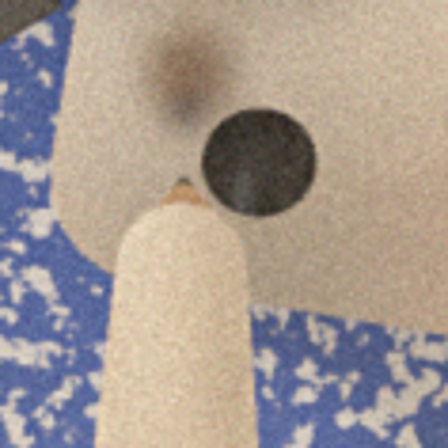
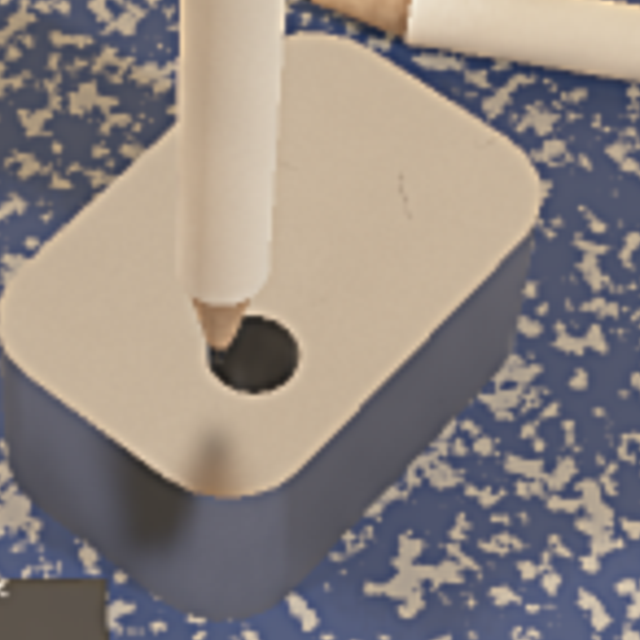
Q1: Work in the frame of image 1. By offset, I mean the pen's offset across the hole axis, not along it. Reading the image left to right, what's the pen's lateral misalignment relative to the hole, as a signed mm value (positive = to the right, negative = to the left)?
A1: -7.4 mm
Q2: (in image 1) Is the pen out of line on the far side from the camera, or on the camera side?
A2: On the camera side, 1.2 mm.
